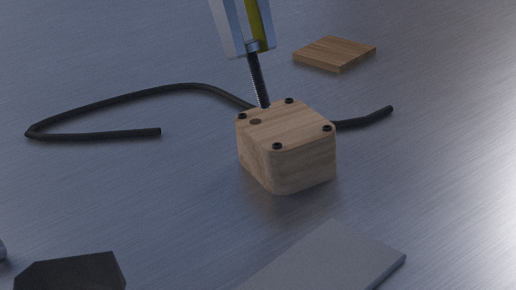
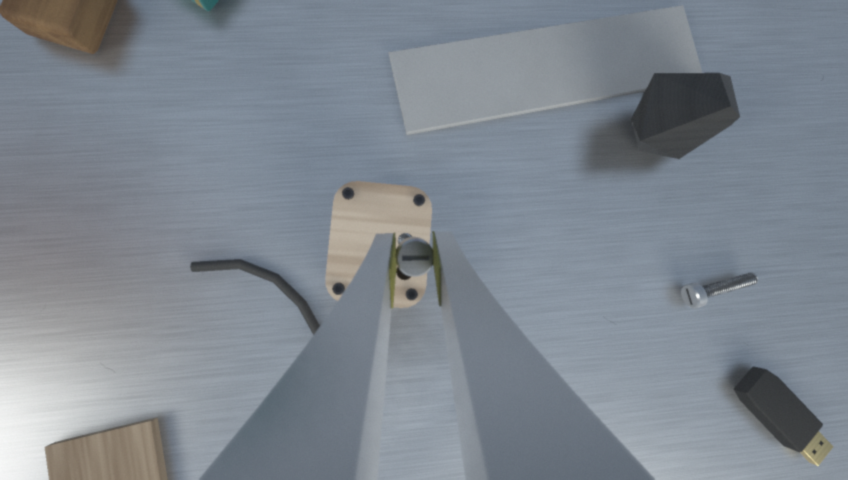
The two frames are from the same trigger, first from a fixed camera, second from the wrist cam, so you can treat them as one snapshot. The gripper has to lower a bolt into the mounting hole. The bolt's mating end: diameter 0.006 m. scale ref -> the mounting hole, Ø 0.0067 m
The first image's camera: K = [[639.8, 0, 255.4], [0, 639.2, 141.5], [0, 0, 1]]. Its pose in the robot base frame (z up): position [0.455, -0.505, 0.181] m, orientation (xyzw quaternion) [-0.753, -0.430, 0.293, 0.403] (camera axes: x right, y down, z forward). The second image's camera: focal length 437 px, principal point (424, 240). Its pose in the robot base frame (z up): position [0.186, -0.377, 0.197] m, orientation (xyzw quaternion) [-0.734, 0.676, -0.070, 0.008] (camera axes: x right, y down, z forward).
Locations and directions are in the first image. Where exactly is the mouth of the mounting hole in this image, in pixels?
(255, 121)

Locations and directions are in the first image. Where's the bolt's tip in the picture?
(265, 107)

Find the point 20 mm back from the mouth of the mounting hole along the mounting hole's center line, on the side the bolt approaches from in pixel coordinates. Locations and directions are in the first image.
(251, 86)

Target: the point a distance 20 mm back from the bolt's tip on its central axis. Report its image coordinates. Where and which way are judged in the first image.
(255, 68)

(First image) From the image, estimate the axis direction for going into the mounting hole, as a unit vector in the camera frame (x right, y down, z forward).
[0.09, 0.86, 0.50]

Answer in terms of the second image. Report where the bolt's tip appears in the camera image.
(405, 240)

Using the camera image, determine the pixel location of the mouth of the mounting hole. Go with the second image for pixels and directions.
(404, 271)

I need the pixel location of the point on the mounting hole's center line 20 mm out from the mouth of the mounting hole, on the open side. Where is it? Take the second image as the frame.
(407, 269)

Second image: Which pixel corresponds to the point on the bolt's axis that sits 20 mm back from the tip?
(410, 250)

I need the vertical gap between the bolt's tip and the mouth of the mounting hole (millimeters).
12.3

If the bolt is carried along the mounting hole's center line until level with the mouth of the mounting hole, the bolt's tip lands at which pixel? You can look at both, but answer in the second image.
(403, 243)

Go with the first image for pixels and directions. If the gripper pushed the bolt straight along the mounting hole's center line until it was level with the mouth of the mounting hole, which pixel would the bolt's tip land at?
(267, 129)

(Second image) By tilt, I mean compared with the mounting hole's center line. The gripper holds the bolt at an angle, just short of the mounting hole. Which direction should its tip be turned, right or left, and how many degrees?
Right, 2 degrees

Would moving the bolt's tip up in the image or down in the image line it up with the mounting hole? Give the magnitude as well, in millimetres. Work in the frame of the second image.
11.0 mm down

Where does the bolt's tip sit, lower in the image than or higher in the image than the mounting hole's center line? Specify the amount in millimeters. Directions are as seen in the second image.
11.0 mm higher

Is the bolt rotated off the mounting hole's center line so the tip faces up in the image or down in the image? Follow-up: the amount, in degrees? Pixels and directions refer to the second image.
15° up
